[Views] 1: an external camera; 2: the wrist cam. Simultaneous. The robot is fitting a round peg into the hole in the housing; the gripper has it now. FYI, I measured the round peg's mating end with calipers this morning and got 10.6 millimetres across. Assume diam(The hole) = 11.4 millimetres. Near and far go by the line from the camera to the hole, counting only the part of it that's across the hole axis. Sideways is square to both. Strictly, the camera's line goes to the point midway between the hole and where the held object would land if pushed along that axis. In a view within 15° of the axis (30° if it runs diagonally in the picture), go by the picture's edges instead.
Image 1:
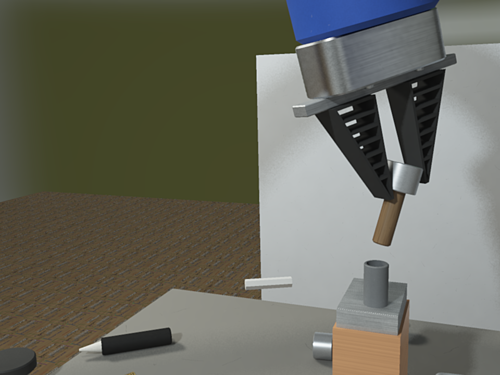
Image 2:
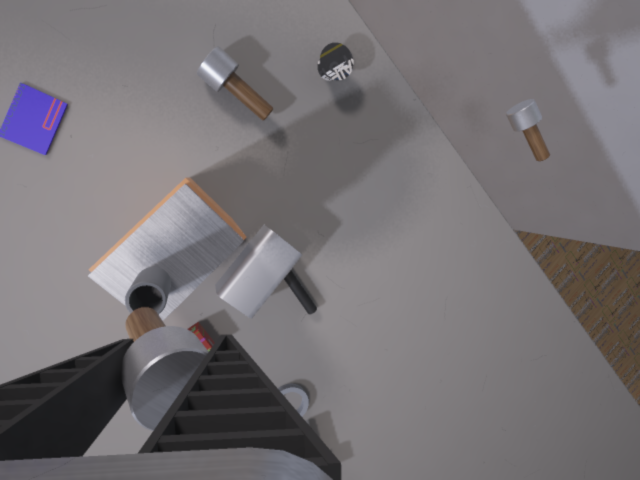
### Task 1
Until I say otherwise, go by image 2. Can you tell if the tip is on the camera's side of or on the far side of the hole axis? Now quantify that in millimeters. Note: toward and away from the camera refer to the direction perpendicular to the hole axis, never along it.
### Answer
3.2 mm to the far side
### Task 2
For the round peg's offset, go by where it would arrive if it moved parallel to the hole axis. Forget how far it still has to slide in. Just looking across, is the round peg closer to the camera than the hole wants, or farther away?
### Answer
farther away
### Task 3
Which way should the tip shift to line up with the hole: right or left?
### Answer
left
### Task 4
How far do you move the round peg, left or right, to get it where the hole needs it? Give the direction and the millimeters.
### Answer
1.6 mm left
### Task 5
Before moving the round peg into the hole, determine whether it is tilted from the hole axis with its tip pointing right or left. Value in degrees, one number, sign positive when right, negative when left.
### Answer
-16
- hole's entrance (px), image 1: (376, 263)
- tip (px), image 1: (381, 244)
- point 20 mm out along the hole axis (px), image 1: (377, 229)
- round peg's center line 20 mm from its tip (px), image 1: (390, 210)
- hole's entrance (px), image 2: (145, 300)
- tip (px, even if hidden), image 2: (142, 321)
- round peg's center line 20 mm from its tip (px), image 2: (154, 345)
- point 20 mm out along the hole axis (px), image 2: (137, 319)
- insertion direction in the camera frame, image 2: [-0.29, -0.15, 0.95]
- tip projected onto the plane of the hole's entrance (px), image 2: (147, 309)
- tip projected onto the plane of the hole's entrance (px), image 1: (380, 265)
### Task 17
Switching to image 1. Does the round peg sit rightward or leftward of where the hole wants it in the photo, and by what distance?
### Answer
Rightward, 2.4 mm
